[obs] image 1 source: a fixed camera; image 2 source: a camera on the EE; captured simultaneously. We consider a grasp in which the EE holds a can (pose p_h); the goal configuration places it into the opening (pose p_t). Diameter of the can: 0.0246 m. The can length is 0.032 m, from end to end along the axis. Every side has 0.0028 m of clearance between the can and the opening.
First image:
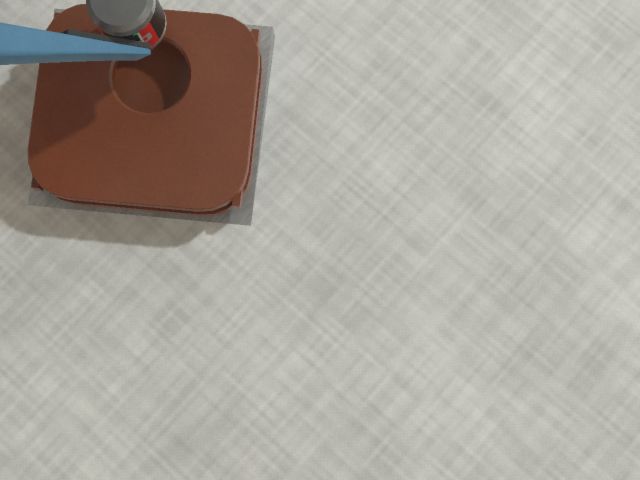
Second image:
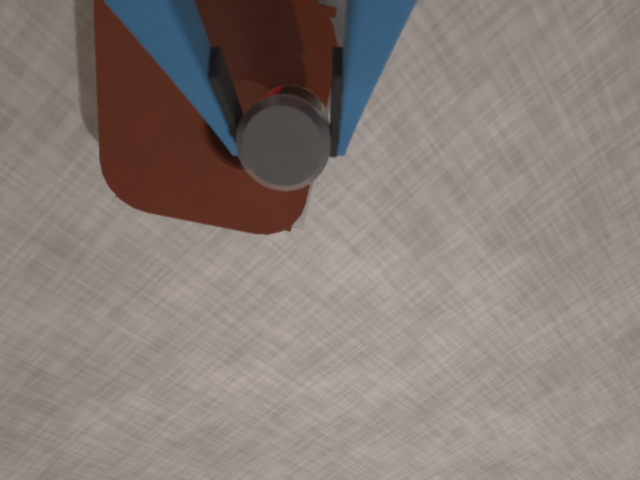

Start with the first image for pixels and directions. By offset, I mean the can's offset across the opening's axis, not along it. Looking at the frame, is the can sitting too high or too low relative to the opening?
Too high
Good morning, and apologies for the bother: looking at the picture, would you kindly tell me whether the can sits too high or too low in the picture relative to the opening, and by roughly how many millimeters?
Too high, by 16.8 mm
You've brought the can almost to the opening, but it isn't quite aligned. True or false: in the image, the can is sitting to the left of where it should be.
True
